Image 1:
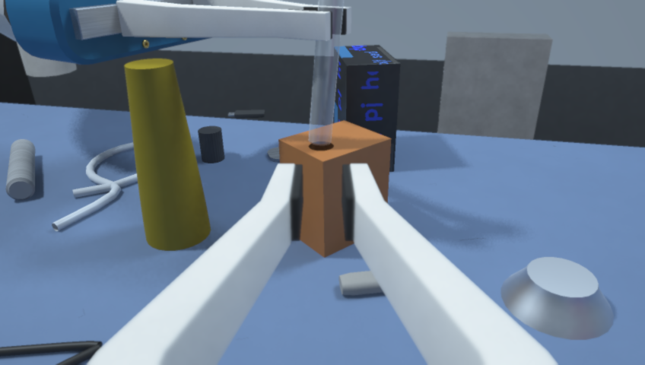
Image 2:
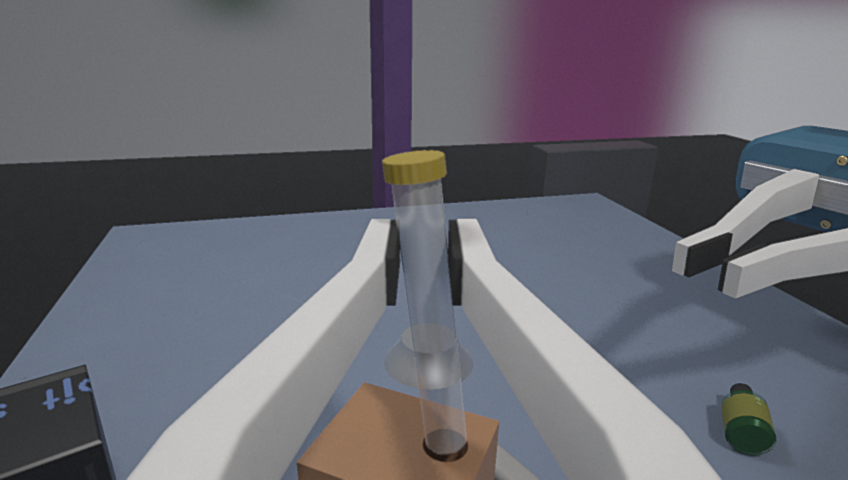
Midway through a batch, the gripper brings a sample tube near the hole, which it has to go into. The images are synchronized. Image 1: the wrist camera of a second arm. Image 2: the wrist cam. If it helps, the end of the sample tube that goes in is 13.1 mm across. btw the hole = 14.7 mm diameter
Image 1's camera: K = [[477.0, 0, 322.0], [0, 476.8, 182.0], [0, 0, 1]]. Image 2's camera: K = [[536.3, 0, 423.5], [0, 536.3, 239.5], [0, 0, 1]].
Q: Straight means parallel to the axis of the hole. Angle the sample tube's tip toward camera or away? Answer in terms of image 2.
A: away

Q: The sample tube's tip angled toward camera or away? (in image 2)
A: toward

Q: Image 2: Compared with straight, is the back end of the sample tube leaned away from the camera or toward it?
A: Away from the camera

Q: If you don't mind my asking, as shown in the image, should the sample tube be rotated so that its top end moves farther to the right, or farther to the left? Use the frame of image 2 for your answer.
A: Its top end should move 7° farther to the right.

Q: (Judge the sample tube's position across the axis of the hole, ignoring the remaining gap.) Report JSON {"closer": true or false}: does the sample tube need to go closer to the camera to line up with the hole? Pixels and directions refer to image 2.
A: {"closer": false}

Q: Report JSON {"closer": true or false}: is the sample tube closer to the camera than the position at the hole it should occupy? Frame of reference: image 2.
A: {"closer": true}
